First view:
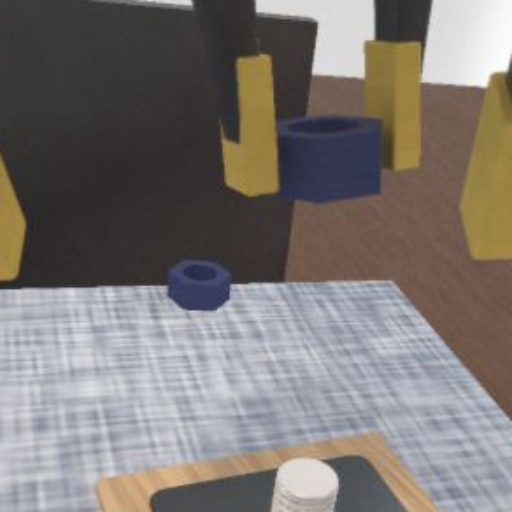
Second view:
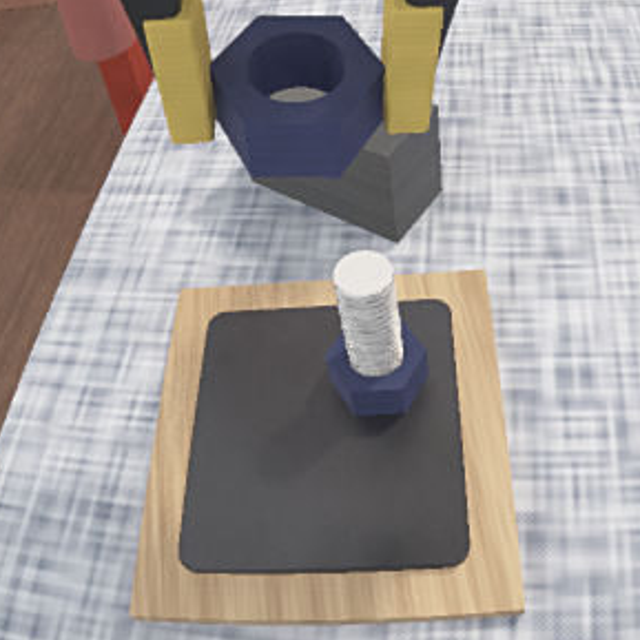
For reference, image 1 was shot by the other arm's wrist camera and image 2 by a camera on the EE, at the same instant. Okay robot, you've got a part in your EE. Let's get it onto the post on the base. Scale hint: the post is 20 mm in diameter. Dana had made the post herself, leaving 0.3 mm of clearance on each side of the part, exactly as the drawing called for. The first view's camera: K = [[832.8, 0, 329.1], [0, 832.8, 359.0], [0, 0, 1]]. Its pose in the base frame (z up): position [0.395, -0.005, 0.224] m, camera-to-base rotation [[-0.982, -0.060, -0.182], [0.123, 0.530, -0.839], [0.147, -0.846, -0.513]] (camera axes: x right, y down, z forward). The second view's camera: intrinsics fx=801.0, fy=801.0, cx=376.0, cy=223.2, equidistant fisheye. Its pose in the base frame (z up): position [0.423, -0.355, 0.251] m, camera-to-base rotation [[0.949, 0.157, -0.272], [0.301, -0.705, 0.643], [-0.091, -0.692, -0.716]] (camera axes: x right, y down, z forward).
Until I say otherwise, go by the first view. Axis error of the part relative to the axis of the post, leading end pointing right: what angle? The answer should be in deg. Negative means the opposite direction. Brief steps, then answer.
Leading end at (325, 186)
10 mm back along its center line: (324, 151)
If it were straight, that would be at (330, 152)
The difference has a component of 6.6 px left
At about 3.56 px/mm, that's 6.6 / 3.56 = 1.9 mm
Its top leans asin(1.9 / 10) = 11° that way, so its leading end points right
So: 11

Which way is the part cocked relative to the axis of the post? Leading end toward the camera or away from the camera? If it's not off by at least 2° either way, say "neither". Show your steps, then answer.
If it were straight, the part would be seen about 71° from end-on
It's seen about 76° from end-on
Its top leans 76 - 71 = 5° away from the camera, so its leading end points toward the camera
So: toward

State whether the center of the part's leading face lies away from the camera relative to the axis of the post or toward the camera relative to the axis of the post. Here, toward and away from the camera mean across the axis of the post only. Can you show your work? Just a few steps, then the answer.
The first view: leading end at (325, 186), post at (308, 476)
The second view: leading end at (299, 121), post at (362, 272)
Let g be the gap along the axis, d the offset away from the first view's camera, and s the offset to the right in the first view
s ≈ -8.6 mm
In the first view it looks 81.8 mm out along the axis: 0.78 g + 0.63 d + 0.01 s = 81.8
In the second view it looks 35.0 mm out along the axis: 0.66 g - 0.61 d + 0.44 s = 35.0
Solving: g = 83.4 mm, d = 26.7 mm
So: away
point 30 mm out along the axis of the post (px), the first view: (321, 397)
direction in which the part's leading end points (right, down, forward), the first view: [0.03, 0.90, 0.43]
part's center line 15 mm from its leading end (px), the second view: (296, 72)
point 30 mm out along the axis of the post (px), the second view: (352, 205)
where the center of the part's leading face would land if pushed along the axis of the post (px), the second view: (344, 343)
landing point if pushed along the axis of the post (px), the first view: (289, 422)

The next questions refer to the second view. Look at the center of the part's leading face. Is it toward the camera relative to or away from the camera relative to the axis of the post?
toward

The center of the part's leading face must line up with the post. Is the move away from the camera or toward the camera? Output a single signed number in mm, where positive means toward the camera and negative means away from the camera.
-26.3
